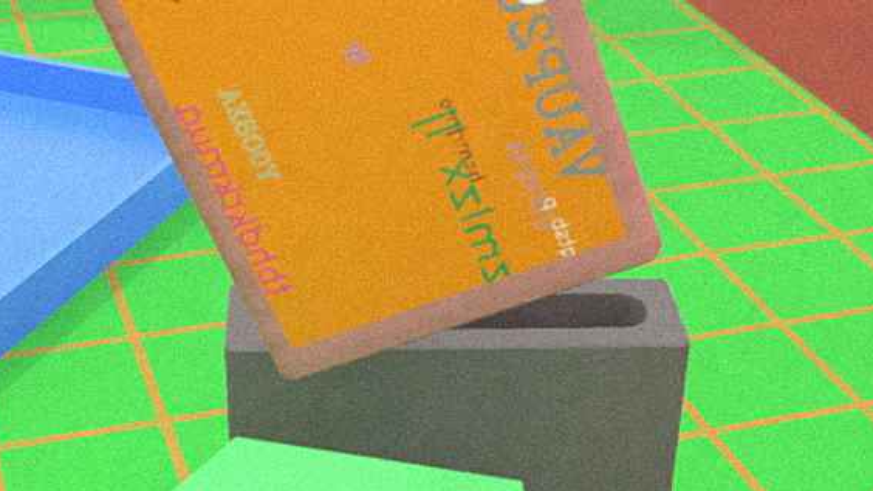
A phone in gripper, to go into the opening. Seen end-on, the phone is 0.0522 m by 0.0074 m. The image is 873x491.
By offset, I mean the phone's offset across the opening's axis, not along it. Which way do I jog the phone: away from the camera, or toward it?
away
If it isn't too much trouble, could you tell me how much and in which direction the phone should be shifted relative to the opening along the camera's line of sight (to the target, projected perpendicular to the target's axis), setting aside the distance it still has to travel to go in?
16 mm away from the camera
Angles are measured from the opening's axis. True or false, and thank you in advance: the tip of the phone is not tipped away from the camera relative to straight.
False
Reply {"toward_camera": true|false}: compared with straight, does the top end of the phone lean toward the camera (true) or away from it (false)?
{"toward_camera": true}
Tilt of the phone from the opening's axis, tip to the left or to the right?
right
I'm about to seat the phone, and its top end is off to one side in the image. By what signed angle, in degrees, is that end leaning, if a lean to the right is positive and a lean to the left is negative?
-22°
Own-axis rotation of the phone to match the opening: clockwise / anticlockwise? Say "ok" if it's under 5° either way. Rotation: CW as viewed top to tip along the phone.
ok
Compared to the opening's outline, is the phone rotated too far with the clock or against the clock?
with
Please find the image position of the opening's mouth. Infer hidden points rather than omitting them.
(453, 312)
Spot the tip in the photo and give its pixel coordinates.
(468, 310)
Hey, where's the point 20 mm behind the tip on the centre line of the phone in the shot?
(413, 180)
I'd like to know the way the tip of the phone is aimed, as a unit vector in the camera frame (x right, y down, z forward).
[0.37, 0.77, 0.52]
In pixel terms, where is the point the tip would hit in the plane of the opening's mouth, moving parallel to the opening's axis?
(465, 373)
